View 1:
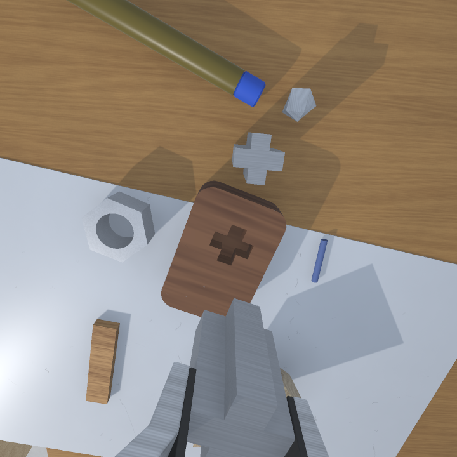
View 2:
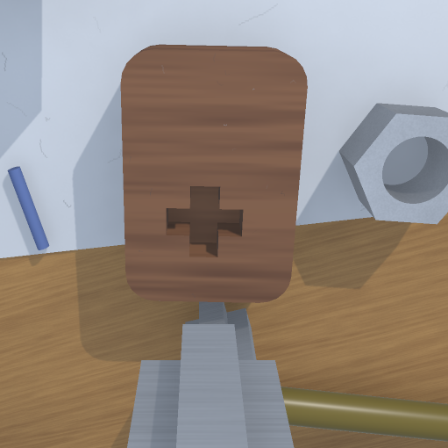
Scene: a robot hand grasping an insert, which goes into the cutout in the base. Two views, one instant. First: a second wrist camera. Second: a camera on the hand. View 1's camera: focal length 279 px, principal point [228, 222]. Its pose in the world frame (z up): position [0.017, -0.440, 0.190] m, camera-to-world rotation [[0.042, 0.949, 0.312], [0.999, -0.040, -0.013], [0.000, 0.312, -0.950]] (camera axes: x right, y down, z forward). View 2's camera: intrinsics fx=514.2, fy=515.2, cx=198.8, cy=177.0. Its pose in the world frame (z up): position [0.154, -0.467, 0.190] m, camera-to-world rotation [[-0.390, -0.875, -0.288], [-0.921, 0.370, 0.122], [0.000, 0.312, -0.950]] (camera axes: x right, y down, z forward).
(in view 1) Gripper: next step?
It's lined up and straight, so push it straight in.

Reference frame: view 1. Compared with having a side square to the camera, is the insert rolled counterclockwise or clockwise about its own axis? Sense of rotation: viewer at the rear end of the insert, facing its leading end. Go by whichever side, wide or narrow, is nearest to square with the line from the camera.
Clockwise
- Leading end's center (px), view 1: [233, 331]
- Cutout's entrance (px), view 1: [231, 245]
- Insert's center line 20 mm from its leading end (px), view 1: [234, 376]
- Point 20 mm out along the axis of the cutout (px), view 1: [231, 259]
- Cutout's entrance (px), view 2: [204, 222]
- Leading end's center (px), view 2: [208, 380]
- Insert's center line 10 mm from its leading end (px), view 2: [209, 418]
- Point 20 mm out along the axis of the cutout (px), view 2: [204, 247]
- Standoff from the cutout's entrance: 81 mm
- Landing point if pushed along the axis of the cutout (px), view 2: [204, 222]
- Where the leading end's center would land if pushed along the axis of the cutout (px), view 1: [231, 245]
